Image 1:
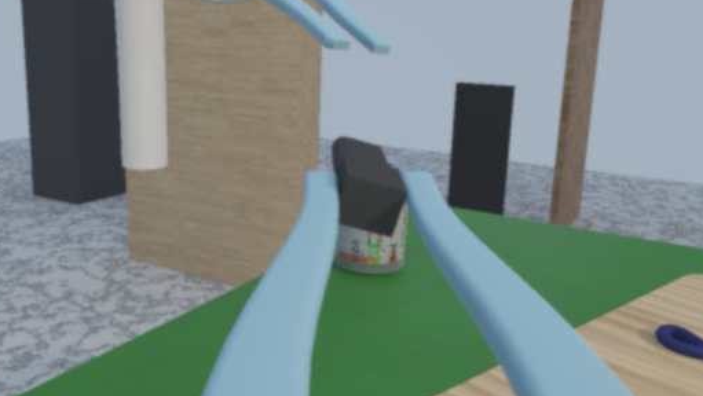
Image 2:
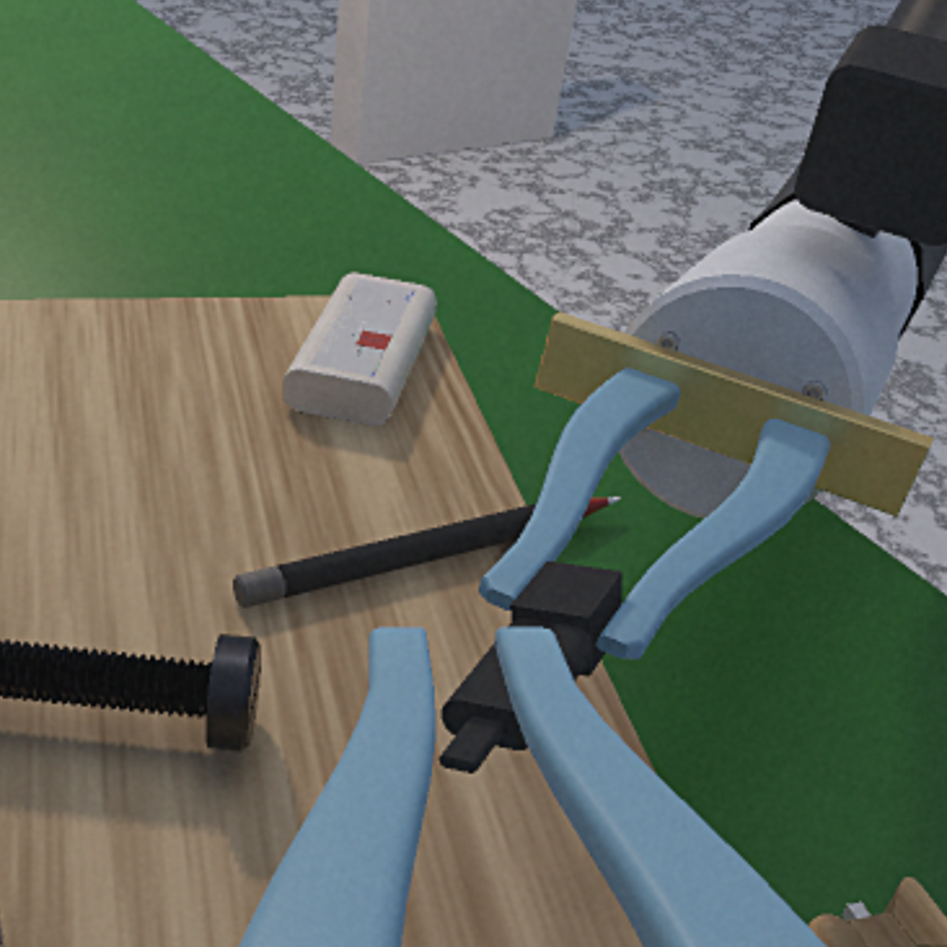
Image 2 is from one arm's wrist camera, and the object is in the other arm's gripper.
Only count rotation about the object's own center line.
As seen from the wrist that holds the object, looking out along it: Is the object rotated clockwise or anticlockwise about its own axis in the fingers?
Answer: clockwise
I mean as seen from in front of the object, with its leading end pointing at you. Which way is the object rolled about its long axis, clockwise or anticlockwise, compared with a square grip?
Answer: anticlockwise
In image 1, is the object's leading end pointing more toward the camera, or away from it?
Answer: away
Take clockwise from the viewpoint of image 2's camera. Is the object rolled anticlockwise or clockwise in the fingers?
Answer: anticlockwise
